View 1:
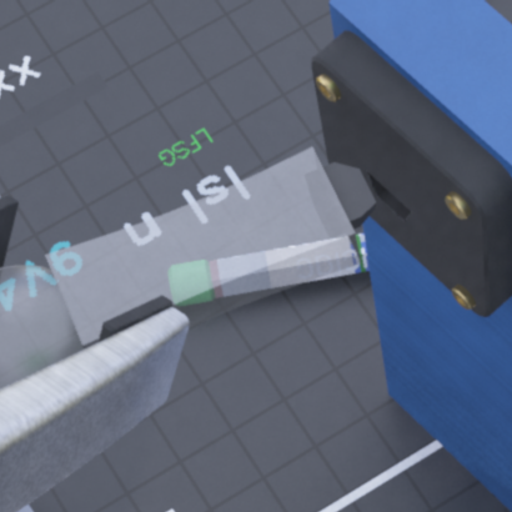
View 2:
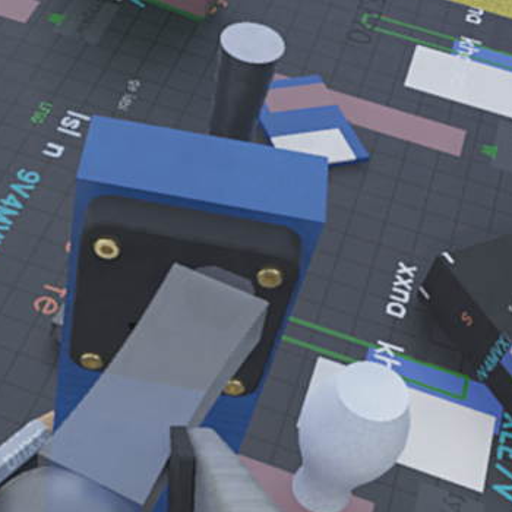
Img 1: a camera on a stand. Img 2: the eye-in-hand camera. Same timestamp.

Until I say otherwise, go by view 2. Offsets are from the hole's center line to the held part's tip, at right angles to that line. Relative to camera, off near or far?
Near
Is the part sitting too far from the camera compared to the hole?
No
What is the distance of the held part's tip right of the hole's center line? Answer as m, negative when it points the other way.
0.013
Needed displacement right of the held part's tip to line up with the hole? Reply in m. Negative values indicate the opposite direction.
-0.013
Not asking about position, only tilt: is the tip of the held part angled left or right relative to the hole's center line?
Right
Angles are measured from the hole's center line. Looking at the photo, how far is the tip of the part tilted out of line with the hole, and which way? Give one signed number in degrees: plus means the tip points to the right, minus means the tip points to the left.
20°
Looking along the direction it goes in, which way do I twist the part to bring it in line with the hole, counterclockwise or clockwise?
Twist it 4° clockwise.
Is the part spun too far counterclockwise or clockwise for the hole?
Counterclockwise
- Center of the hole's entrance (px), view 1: [389, 200]
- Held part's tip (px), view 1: [369, 192]
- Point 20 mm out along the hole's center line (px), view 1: [306, 272]
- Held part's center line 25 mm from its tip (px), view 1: [223, 251]
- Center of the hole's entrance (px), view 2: [153, 337]
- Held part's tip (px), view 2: [230, 281]
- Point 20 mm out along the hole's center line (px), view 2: [140, 414]
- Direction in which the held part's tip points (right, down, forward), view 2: [0.49, -0.69, 0.53]
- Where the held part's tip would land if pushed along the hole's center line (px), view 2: [236, 232]
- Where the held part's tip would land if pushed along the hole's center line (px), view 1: [423, 144]
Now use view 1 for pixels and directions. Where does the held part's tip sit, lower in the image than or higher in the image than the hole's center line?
Higher
